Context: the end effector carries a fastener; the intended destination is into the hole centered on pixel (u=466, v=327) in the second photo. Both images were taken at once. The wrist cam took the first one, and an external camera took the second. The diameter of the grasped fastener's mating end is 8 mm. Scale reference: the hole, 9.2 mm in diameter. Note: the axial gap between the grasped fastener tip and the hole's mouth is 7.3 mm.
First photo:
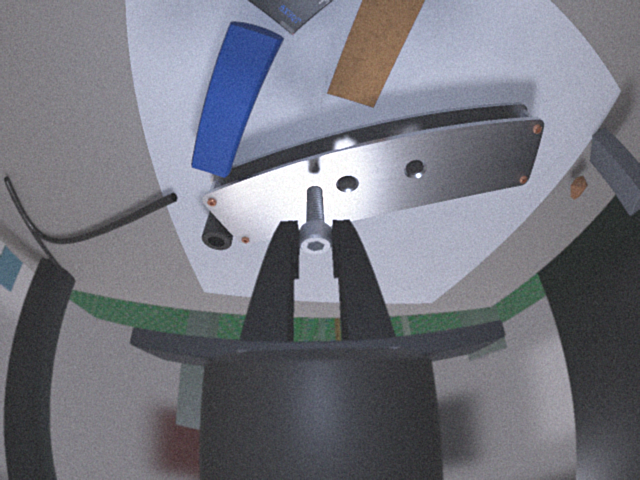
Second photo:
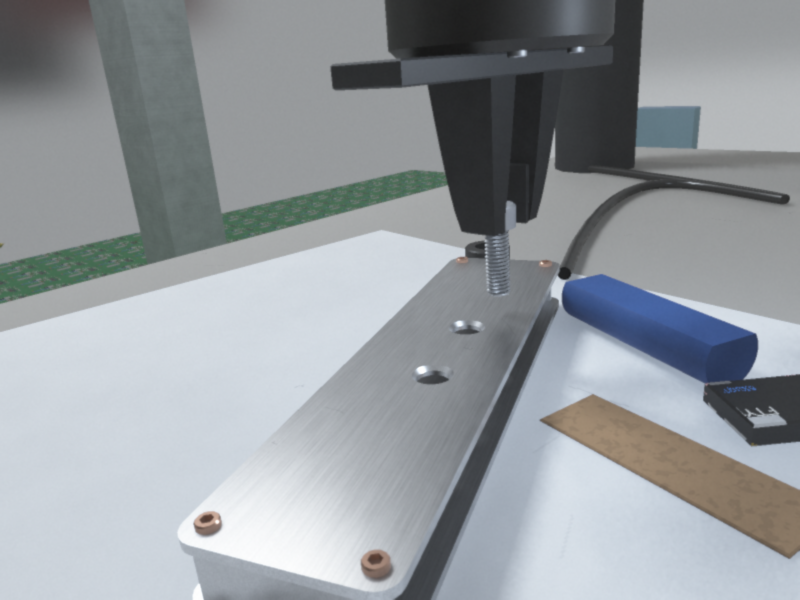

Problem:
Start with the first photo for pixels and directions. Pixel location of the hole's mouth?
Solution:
[347, 184]
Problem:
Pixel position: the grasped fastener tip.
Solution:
[314, 190]
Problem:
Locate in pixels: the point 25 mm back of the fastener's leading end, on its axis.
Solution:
[315, 235]
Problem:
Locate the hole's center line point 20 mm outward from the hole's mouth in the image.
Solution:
[351, 215]
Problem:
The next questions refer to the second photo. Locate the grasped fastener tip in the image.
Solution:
[498, 292]
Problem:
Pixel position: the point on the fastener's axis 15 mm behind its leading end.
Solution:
[497, 249]
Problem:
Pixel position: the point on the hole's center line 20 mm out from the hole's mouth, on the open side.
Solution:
[464, 267]
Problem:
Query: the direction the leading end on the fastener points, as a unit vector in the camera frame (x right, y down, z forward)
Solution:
[0.08, 0.94, 0.34]
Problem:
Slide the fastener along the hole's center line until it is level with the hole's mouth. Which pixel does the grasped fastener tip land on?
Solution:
[499, 313]
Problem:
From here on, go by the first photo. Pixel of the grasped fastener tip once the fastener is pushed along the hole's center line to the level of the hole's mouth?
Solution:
[314, 180]
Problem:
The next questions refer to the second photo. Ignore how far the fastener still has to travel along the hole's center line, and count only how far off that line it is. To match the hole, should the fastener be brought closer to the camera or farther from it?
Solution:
Closer
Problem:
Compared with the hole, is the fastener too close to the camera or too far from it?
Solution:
Too far
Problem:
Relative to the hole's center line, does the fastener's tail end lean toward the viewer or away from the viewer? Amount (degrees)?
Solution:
0°
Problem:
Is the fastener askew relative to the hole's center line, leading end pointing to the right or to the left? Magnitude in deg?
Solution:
Right, 1°
